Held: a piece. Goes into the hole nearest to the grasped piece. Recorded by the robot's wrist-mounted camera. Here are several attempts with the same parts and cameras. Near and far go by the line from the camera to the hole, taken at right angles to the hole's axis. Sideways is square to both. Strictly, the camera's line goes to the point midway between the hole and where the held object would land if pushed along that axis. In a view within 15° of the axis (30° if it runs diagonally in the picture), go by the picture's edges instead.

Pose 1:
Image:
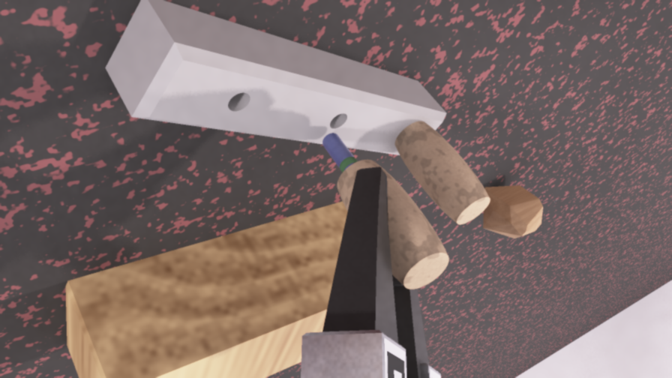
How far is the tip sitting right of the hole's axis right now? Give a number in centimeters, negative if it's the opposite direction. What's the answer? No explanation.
-0.4

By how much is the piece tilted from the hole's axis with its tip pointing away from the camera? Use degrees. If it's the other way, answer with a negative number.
9

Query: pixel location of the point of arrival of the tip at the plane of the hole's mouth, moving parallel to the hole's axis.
[324, 132]

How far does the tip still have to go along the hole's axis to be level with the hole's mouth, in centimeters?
0.2 cm

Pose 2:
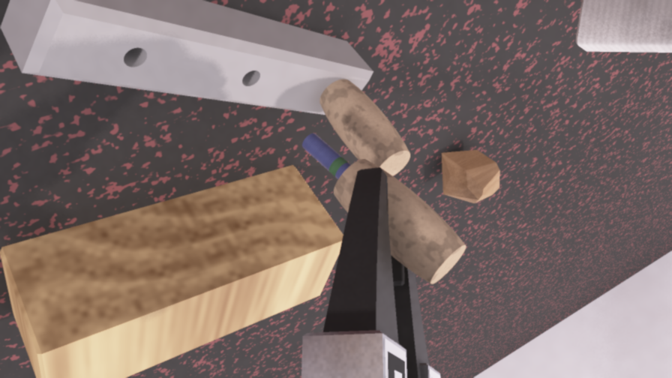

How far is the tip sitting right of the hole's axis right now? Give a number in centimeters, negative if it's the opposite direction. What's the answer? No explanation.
0.2

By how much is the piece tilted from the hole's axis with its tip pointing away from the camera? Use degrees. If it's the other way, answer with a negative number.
-4

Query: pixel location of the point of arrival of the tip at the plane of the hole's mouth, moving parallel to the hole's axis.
[262, 77]

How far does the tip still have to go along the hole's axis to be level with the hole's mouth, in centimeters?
2.0 cm
